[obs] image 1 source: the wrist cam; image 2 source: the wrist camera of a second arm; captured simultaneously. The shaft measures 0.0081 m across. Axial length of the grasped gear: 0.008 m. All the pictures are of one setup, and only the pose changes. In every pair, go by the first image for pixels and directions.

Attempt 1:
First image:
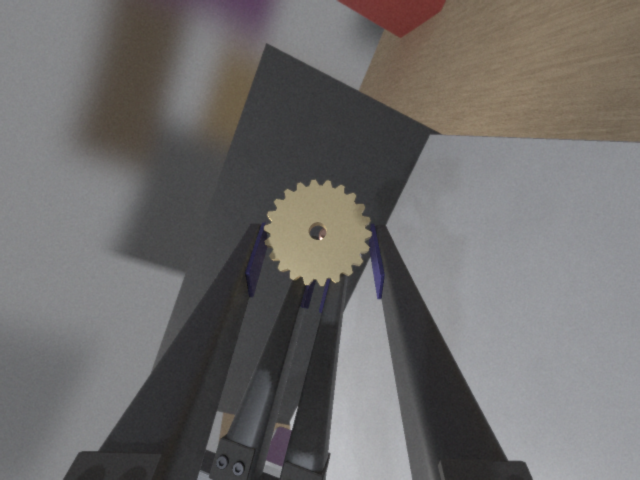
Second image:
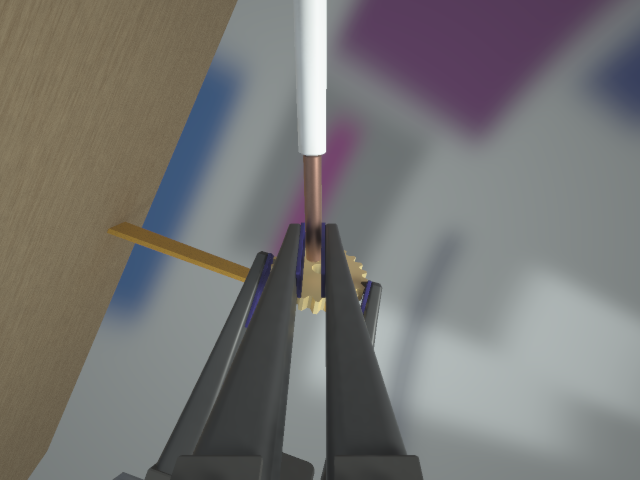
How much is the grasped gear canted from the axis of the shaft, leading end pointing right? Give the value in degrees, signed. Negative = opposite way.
-10.1
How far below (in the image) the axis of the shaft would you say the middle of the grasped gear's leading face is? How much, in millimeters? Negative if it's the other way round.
0.3
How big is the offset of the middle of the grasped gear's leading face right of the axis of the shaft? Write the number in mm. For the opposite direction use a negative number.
-3.2
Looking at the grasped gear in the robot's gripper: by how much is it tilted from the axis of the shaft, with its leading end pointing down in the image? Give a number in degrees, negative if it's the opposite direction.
2.2

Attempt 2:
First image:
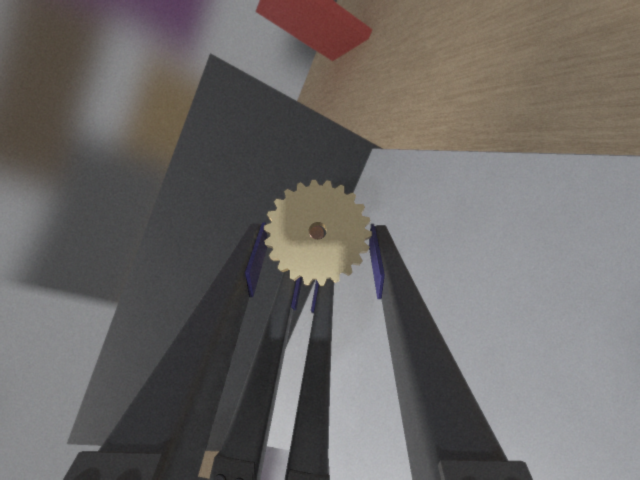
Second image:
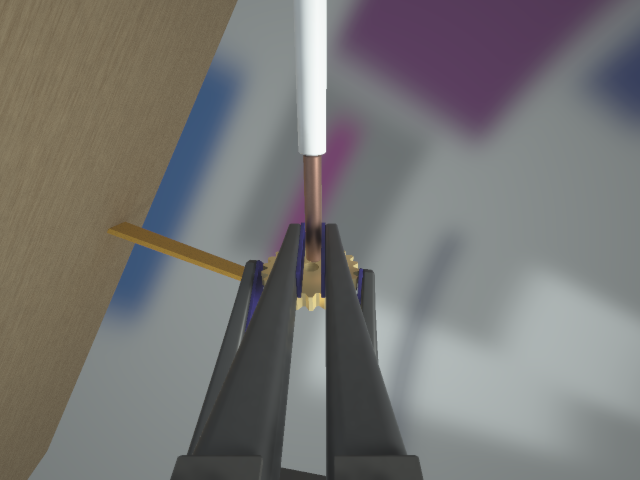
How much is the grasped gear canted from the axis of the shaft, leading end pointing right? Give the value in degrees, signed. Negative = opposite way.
0.0
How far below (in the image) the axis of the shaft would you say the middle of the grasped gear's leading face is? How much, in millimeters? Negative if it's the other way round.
1.5
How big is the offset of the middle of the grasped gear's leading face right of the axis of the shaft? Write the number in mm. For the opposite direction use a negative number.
1.5
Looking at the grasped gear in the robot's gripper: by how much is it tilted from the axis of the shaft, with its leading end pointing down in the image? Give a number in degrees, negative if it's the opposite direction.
0.8
